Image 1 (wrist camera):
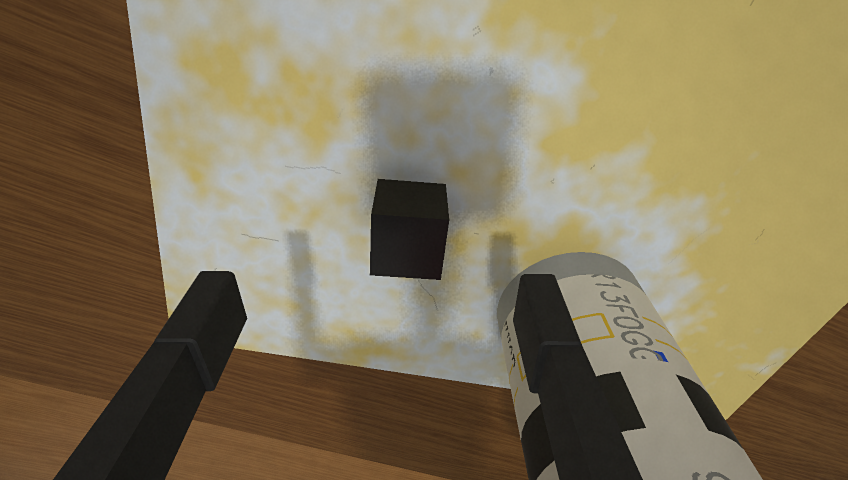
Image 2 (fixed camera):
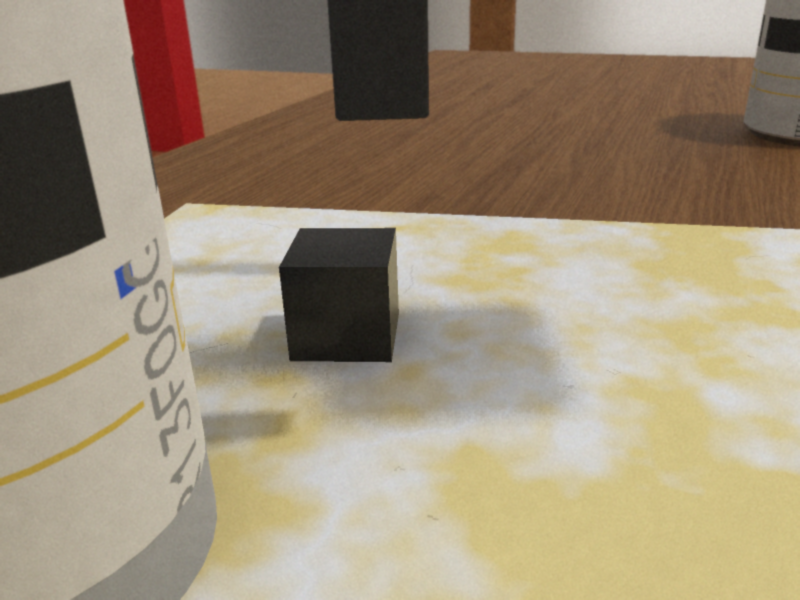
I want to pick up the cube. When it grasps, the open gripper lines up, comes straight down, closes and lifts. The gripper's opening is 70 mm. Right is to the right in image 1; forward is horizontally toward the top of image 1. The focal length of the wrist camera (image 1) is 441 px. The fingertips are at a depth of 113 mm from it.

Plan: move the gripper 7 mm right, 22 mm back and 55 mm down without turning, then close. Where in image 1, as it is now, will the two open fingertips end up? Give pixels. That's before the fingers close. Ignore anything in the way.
(320, 243) and (501, 245)

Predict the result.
It's held firmly, and lifts cleanly.
